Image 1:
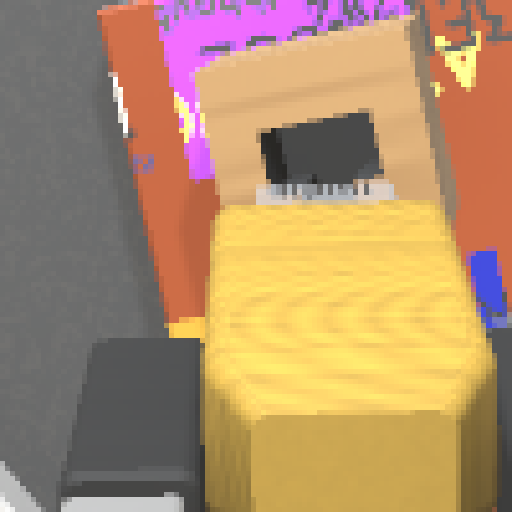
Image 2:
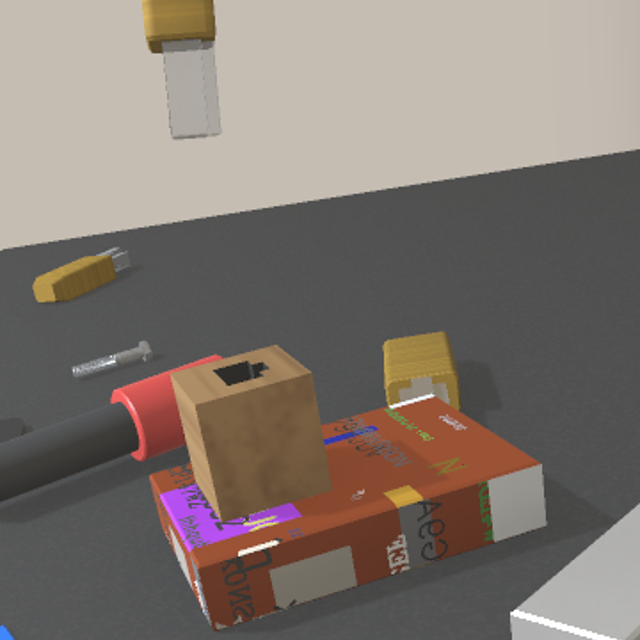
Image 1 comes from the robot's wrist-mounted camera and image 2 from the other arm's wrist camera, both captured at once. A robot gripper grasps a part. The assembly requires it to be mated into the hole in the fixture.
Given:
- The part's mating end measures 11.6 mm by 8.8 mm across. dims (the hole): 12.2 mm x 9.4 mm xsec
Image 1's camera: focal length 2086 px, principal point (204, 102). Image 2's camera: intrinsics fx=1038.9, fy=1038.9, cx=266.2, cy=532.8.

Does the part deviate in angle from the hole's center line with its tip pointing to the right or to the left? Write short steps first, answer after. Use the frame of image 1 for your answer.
Tip at (324, 220)
50 mm back along its center line: (350, 441)
If it were straight, that would be at (241, 348)
The difference has a component of 108.0 px to the right
At about 16.09 px/mm, that's 108.0 / 16.09 = 6.7 mm
Its rear end leans asin(6.7 / 50) = 8° that way, so its tip points to the left
Final answer: Left

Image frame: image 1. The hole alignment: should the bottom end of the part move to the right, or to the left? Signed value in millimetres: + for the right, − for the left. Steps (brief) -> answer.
Tip at (324, 220), hole at (320, 153)
Gap along the axis ≈ 42.9 mm
Pushed straight in, it lands at (366, 156)
Its miss has a component of 46.0 px to the right
Scale that way ≈ 9.45 px/mm
Offset = 46.0 / 9.45 = 4.9 mm
Final answer: -4.9

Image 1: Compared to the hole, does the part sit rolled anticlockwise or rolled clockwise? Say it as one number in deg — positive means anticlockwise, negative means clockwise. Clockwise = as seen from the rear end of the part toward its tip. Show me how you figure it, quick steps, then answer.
Across its tip, its midline runs from (256, 222) to (392, 218)
Matched to the hole, that would run from (258, 235) to (391, 206)
So it's rolled about 11° clockwise
Final answer: -11

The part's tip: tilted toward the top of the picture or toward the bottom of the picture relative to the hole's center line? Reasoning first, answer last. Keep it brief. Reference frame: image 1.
Tip at (324, 220)
50 mm back along its center line: (350, 441)
If it were straight, that would be at (241, 348)
The difference has a component of 91.6 px toward the bottom of the picture
At about 15.85 px/mm, that's 91.6 / 15.85 = 5.8 mm
Its rear end leans asin(5.8 / 50) = 7° that way, so its tip points toward the top of the picture
Final answer: Up

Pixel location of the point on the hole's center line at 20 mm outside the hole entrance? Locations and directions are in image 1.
(298, 180)

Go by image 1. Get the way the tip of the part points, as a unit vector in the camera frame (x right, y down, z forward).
[0.02, -0.22, 0.98]

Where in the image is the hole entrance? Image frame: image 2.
(237, 373)

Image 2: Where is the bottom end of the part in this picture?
(190, 137)

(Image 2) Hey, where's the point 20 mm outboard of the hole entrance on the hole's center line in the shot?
(216, 269)

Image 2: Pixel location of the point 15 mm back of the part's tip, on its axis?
(181, 45)

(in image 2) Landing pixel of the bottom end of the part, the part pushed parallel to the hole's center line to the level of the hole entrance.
(237, 365)

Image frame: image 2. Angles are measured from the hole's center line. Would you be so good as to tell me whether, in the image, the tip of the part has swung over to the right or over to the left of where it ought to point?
It has swung 7° over to the left.

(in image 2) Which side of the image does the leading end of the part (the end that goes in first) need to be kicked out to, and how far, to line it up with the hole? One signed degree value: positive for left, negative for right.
-7°
